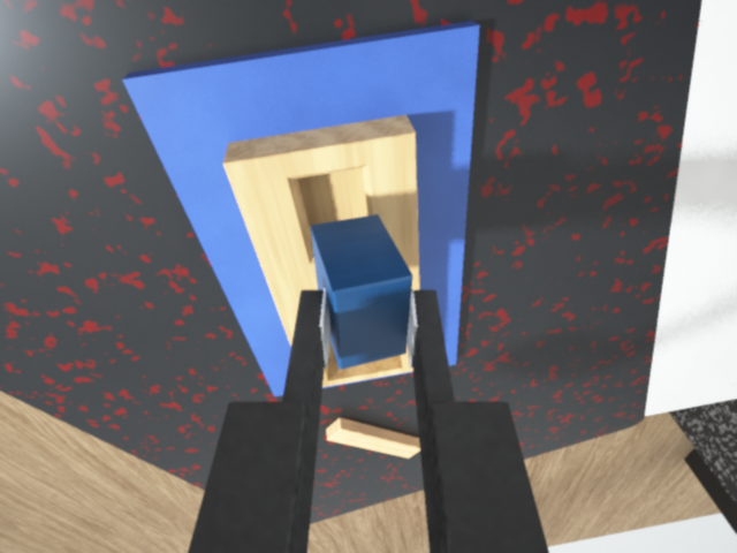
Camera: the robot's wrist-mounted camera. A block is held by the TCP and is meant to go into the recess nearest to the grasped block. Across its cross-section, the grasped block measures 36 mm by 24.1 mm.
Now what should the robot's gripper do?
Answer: Swing the block's tail end 8.7° left, pivoting on its leading end. Roll it 5.9° counterclockwise, as seen from its tail end. Shift the block 1 mm left and 9 mm toward the camera. Then push it straight in.

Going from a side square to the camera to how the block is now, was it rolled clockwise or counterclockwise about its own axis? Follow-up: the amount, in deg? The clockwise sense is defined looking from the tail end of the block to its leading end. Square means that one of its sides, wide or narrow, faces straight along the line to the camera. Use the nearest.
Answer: clockwise, 15.0°

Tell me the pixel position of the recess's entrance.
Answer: [336, 218]

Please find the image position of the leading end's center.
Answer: [346, 258]

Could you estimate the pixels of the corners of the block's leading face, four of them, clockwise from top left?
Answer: [312, 225], [374, 215], [374, 286], [320, 297]

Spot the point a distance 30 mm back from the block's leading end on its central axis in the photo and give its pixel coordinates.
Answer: [368, 314]

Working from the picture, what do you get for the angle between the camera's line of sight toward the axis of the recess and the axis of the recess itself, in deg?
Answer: 34.3°

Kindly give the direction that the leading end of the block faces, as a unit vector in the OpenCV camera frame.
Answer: [-0.28, -0.63, 0.73]

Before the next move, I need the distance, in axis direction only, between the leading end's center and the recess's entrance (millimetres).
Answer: 14 mm

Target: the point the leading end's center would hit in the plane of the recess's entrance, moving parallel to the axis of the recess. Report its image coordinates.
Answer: [342, 237]
